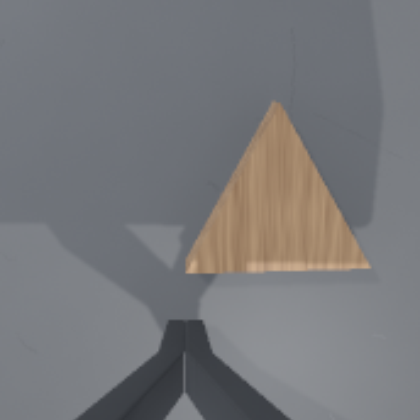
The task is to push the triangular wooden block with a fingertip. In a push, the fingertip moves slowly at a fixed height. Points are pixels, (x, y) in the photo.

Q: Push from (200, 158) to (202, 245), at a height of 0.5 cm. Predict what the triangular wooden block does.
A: It slides, and turns counterclockwise by about 20° (seen from above).
